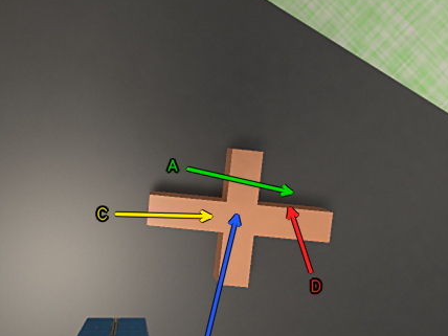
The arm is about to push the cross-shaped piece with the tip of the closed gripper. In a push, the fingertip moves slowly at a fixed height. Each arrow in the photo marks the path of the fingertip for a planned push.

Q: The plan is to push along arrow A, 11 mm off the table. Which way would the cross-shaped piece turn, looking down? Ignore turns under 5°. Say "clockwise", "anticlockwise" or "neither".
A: clockwise

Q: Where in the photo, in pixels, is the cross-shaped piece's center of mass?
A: (237, 216)

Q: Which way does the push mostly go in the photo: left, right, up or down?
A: right
